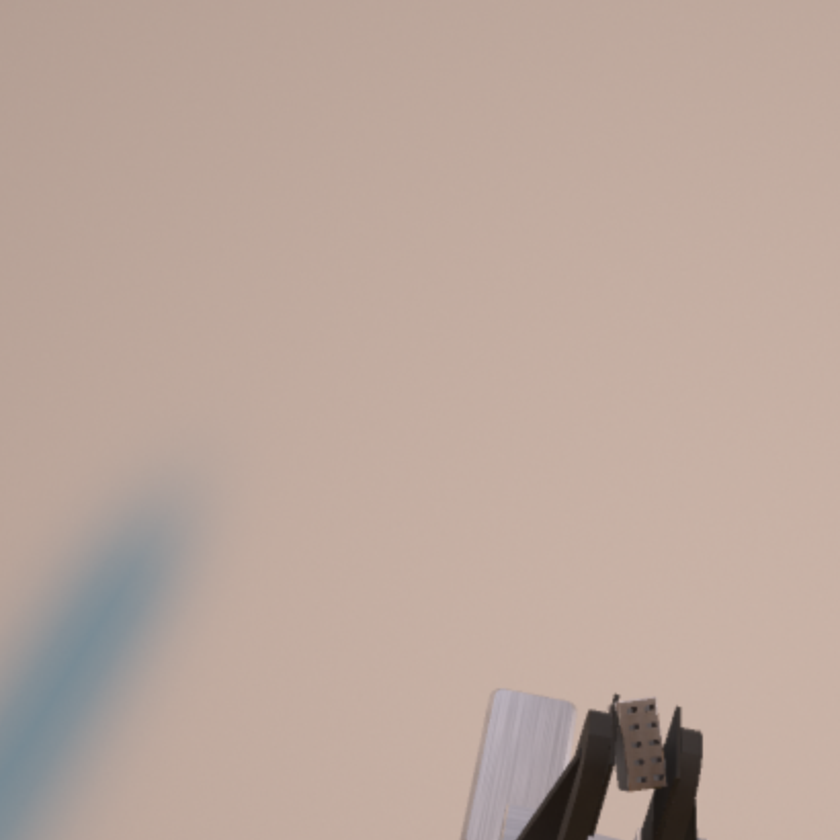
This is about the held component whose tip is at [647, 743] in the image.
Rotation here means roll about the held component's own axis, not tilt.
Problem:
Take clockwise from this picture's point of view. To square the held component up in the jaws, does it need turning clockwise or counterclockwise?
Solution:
Clockwise
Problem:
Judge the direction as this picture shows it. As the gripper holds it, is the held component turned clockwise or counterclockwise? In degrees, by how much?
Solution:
Counterclockwise, 19°
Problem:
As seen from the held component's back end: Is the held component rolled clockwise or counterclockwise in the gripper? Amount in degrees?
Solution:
Clockwise, 19°
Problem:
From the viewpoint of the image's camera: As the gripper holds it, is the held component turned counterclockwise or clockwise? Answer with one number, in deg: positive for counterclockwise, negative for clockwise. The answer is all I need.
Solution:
19
